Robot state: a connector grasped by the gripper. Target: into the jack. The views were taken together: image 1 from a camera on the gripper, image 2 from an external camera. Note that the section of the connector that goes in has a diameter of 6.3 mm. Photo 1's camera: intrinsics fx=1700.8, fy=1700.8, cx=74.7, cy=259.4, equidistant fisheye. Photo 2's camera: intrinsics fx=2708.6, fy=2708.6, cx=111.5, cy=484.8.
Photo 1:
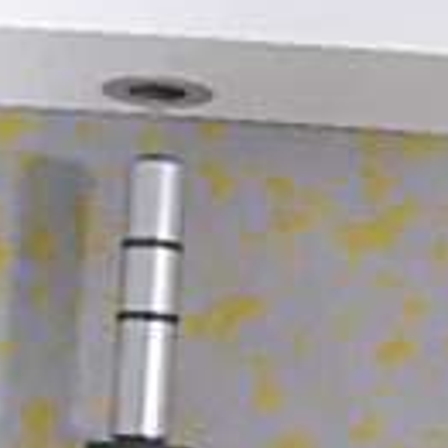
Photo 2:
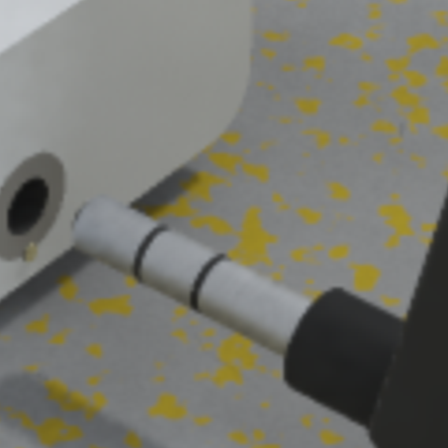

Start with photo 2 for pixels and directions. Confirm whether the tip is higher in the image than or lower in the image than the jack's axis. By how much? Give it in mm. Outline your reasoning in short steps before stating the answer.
Tip at (85, 219), jack at (27, 206)
Gap along the axis ≈ 7.7 mm
Pushed straight in, it lands at (29, 191)
Its miss has a component of 15.0 px toward the top of the picture
Scale that way ≈ 9.55 px/mm
Offset = 15.0 / 9.55 = 1.6 mm
Answer: higher, 1.6 mm

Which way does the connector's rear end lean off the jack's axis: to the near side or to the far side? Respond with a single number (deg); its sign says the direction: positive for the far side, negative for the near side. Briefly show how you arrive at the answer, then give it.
Tip at (85, 219)
30 mm back along its center line: (317, 339)
If it were straight, that would be at (318, 337)
The difference has a component of 0.2 px to the far side
At about 4.48 px/mm, that's 0.2 / 4.48 = 0.0 mm
Its rear end leans asin(0.0 / 30) = 0° that way
Answer: 0
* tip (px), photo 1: (158, 159)
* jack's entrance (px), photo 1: (157, 92)
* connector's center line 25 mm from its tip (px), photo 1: (142, 396)
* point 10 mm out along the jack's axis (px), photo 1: (151, 183)
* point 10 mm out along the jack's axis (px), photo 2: (99, 243)
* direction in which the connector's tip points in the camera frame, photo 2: [-0.76, -0.44, 0.47]
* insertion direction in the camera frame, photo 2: [-0.77, -0.43, 0.48]
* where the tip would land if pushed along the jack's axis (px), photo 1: (162, 88)
